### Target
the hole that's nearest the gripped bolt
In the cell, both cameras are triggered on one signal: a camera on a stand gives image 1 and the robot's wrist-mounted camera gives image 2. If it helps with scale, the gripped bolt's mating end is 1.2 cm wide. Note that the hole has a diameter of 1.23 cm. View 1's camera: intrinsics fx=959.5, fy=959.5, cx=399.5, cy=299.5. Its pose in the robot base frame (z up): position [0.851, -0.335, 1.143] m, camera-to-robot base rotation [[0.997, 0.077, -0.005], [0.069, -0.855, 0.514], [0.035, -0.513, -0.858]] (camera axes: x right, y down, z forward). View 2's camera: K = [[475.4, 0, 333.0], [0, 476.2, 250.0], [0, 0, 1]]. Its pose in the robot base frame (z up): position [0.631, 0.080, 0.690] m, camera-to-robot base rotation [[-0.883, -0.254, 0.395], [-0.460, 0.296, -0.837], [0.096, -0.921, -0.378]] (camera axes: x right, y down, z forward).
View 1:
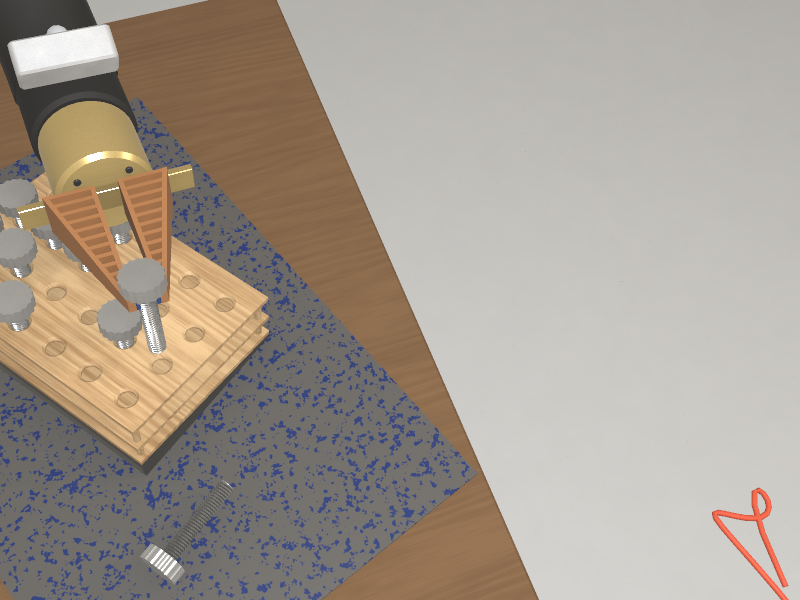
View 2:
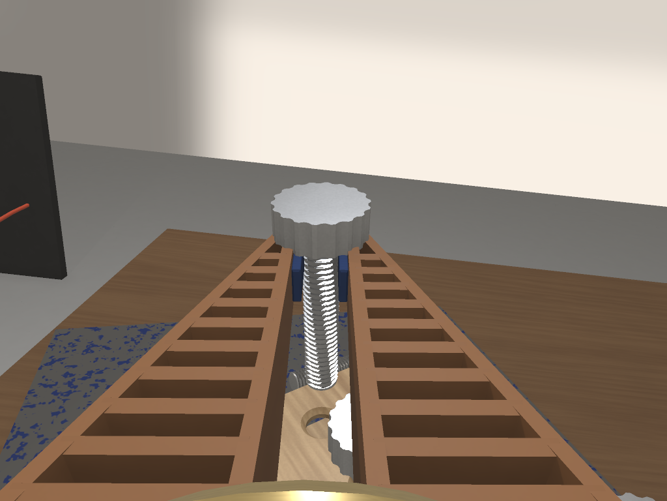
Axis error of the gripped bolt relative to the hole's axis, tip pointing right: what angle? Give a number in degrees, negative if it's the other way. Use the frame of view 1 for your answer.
1
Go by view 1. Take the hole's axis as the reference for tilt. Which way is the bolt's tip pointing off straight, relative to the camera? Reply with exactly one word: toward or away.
toward
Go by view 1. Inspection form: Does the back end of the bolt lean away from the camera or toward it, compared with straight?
The back end leans 5° away from the camera.
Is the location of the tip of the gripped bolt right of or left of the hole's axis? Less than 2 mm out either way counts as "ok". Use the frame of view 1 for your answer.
ok
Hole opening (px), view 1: (160, 364)
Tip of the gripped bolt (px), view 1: (157, 347)
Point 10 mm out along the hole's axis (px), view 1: (159, 356)
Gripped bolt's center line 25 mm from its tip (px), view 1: (152, 323)
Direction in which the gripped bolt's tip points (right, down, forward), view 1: [-0.05, 0.65, 0.76]
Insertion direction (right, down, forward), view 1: [-0.10, 0.59, 0.80]
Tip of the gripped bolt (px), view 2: (321, 379)
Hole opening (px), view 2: (321, 422)
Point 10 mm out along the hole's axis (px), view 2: (321, 402)
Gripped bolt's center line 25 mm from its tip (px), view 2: (321, 325)
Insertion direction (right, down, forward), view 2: [0.00, 0.90, 0.43]
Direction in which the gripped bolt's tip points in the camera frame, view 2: [-0.01, 0.86, 0.51]
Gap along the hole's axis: 21 mm
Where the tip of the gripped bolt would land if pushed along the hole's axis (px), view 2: (321, 422)
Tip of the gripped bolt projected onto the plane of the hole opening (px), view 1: (160, 364)
